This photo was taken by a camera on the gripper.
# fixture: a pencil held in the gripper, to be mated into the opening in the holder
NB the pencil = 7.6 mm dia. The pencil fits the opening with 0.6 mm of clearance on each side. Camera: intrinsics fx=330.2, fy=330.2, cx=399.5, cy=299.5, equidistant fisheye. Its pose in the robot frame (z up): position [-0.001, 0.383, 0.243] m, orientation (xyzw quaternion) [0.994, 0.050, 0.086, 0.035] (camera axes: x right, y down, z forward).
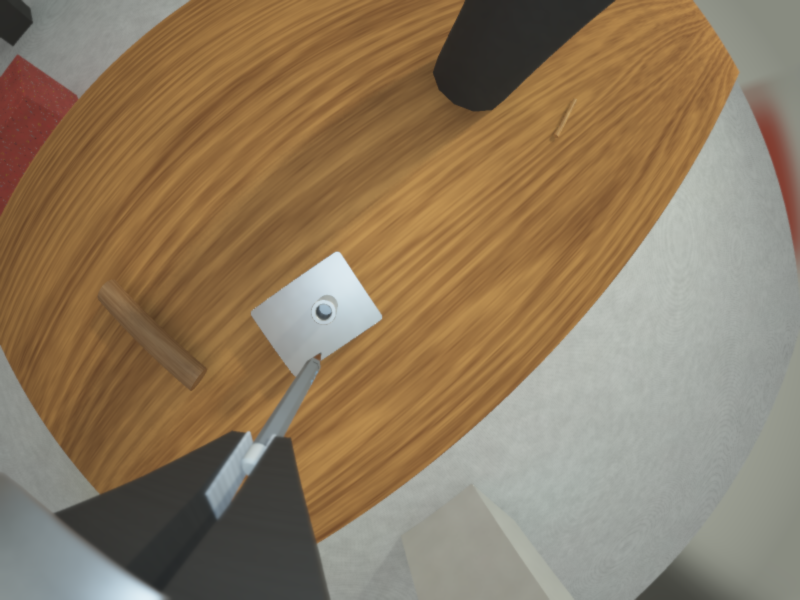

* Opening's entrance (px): (323, 312)
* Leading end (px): (320, 353)
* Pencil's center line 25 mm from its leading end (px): (308, 372)
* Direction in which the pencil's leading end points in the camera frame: [0.00, -0.21, 0.98]
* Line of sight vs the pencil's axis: 25°

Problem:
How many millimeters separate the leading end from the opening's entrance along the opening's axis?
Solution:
Unclear from nearly end-on: probably 3 to 22 mm. A look from the side would settle it.
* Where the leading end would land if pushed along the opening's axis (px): (322, 348)

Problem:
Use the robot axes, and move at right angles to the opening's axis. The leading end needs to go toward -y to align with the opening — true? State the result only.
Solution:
No

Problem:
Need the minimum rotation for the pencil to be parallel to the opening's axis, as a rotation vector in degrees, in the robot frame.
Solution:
[-9, 9, 0]

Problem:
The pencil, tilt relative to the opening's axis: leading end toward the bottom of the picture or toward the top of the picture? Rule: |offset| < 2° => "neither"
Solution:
Up

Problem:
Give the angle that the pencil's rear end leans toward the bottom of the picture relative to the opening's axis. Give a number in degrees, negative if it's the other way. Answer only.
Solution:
8

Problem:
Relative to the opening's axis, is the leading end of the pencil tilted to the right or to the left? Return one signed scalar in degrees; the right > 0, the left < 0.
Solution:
10

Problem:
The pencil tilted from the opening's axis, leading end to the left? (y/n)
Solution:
No

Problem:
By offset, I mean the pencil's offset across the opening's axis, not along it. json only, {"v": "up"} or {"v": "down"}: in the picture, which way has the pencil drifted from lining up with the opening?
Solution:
{"v": "down"}

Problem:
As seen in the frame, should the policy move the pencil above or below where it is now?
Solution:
Above

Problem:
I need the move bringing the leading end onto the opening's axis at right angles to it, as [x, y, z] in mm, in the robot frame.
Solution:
[-0.6, 20.6, 0.0]

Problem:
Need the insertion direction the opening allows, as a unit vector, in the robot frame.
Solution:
[0.00, 0.00, -1.00]
